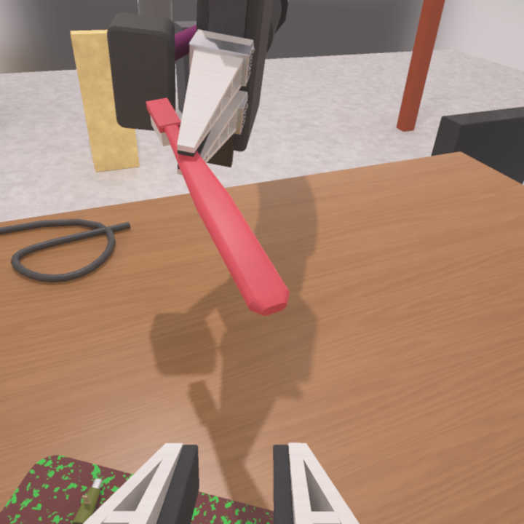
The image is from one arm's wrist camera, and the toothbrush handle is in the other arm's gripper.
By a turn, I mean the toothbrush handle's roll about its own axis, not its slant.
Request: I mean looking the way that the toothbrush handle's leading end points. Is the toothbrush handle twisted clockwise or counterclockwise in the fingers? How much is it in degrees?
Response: clockwise, 5 deg
